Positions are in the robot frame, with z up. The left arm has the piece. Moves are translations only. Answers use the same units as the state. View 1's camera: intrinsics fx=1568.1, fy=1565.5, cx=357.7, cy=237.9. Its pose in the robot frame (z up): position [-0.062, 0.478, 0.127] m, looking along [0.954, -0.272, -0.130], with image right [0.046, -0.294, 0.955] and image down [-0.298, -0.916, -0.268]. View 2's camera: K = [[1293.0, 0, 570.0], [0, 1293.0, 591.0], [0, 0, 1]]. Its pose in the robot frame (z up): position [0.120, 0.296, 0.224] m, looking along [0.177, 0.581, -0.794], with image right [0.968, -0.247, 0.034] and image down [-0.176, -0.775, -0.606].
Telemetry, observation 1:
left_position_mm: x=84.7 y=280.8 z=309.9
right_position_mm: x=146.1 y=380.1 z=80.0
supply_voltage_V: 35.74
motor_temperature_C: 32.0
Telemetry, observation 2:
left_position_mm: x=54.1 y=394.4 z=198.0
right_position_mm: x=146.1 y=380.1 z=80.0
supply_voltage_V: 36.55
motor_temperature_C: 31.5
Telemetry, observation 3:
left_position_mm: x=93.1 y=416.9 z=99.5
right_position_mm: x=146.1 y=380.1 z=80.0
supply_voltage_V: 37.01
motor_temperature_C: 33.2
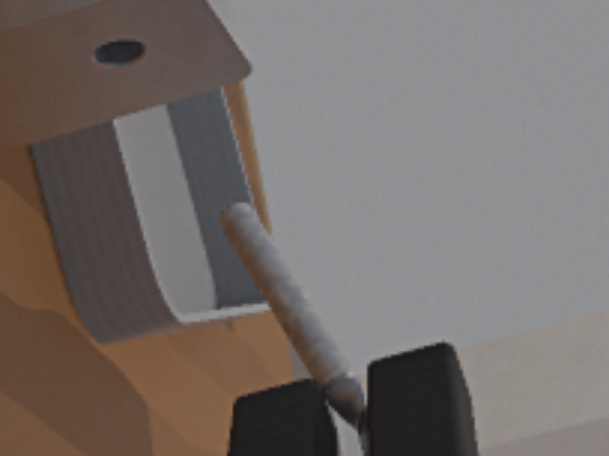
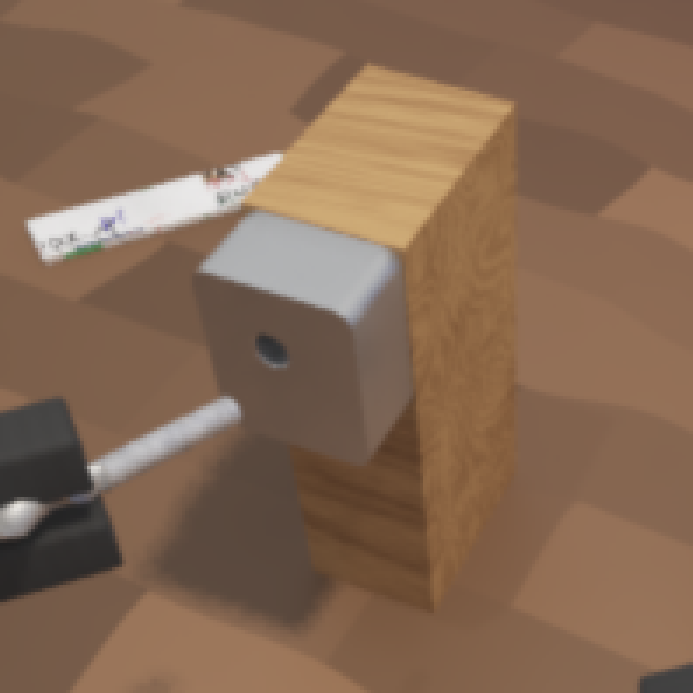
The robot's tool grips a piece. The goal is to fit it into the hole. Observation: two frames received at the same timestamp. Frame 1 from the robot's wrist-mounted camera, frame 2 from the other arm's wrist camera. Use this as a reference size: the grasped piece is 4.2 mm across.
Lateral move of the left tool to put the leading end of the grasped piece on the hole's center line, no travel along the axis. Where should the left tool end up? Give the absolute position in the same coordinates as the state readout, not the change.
x=87.8 y=420.7 z=91.4
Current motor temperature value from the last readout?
33.2 C
